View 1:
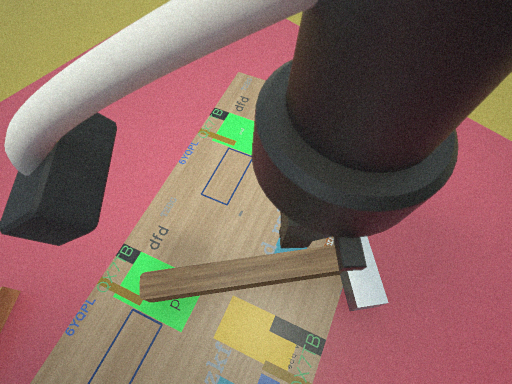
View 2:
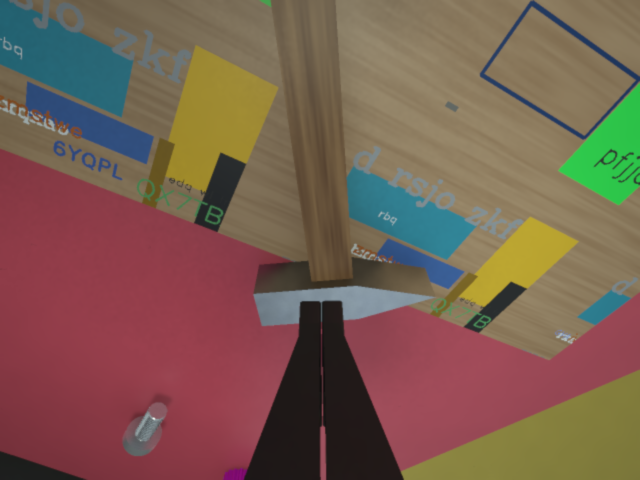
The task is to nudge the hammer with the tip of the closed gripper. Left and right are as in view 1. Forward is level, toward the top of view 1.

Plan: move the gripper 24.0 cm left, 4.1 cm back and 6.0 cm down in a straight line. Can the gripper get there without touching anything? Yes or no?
Yes
